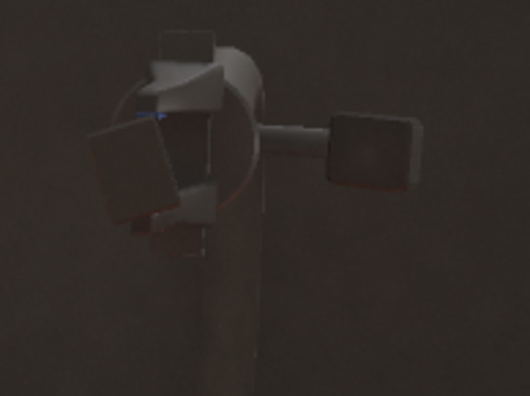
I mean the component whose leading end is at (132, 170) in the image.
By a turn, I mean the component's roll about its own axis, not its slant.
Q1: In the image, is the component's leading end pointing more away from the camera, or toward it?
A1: Toward
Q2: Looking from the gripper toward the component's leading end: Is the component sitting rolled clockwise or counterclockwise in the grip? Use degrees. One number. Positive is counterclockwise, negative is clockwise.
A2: -19.9
